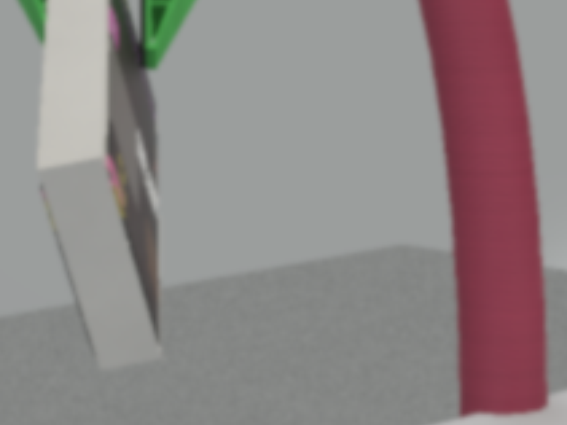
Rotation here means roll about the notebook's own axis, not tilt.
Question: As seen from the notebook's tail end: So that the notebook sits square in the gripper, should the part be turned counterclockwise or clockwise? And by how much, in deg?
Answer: counterclockwise, 11.7 degrees
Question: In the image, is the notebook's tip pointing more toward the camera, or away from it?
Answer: toward
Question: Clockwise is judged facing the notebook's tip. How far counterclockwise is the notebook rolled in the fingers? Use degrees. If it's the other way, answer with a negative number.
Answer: +11.7
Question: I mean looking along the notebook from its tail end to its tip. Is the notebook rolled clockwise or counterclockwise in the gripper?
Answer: clockwise
